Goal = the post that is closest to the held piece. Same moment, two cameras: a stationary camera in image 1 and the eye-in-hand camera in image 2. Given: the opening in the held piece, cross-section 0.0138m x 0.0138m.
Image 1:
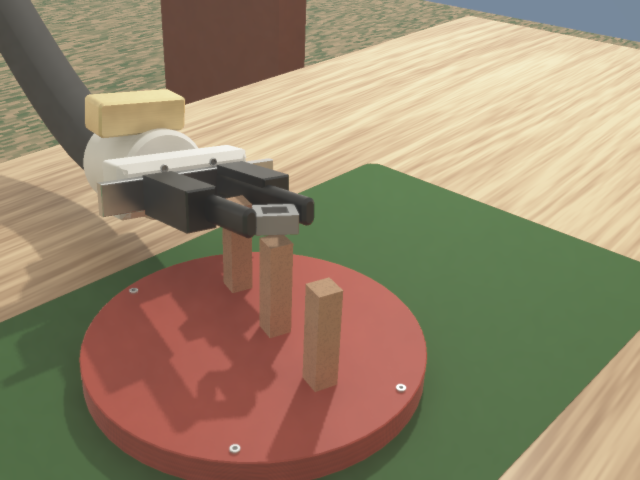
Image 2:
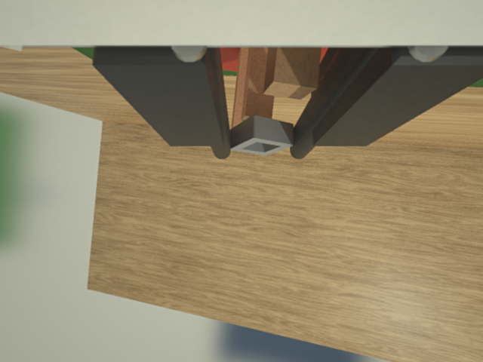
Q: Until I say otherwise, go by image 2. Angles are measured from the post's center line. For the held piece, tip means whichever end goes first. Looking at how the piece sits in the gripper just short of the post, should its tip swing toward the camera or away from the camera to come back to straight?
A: Its tip should swing 10° toward the camera.

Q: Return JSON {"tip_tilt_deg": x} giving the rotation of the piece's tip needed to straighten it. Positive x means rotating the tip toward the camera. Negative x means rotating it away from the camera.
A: {"tip_tilt_deg": 10}

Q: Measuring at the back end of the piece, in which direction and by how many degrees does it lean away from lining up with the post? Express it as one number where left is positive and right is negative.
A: -6°

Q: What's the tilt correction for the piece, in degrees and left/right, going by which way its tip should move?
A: 6° right

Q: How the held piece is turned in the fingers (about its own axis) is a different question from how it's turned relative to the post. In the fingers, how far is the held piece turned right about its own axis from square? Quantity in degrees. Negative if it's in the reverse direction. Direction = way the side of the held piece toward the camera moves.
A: 30

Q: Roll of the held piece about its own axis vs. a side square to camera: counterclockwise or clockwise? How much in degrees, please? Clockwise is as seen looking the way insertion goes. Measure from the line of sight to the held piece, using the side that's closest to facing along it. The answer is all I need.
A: 34° clockwise

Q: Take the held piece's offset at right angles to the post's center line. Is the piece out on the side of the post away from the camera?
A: No

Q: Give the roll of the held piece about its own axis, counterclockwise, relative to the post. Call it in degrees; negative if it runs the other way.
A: -21

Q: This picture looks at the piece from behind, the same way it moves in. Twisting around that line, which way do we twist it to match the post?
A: Counterclockwise.
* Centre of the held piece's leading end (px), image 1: (275, 229)
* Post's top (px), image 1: (276, 240)
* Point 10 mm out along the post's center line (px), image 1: (276, 223)
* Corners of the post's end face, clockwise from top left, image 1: (259, 237), (281, 232), (293, 243), (270, 248)
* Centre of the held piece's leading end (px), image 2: (260, 126)
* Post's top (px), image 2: (255, 119)
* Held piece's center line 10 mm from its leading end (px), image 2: (260, 146)
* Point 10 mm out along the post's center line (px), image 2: (253, 139)
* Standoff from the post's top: 4.0 mm
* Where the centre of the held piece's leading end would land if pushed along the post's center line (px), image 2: (261, 118)
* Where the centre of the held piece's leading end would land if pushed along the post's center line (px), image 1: (275, 235)
